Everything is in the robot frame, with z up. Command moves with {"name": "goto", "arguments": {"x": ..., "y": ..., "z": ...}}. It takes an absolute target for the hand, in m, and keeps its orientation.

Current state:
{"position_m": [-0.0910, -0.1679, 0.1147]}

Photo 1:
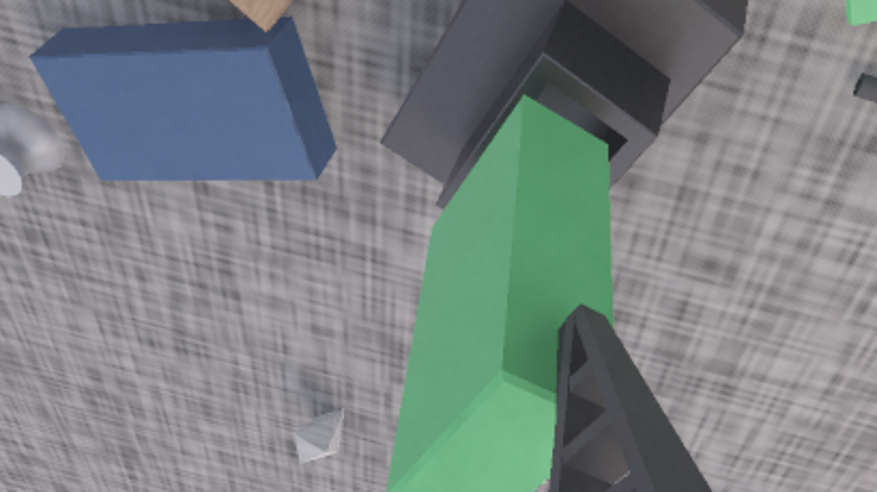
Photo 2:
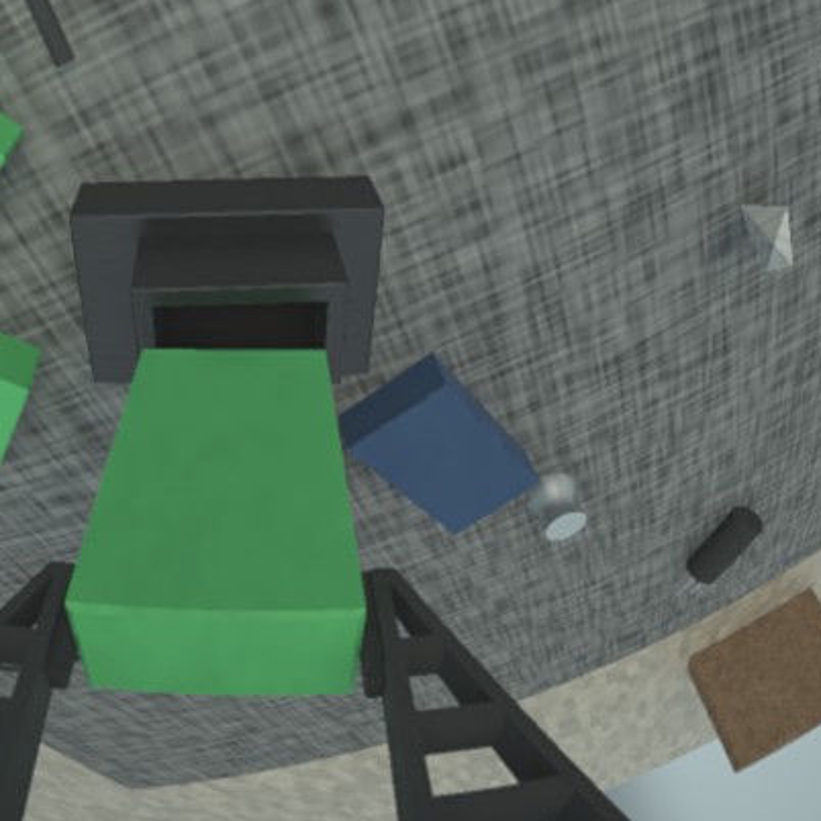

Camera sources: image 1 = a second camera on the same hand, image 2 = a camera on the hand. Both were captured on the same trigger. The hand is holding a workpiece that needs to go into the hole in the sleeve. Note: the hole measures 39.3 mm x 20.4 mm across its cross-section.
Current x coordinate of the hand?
-0.0910

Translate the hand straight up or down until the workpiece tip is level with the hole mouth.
{"name": "goto", "arguments": {"x": -0.0910, "y": -0.1679, "z": 0.1036}}

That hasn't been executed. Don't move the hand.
{"name": "goto", "arguments": {"x": -0.0910, "y": -0.1679, "z": 0.1147}}
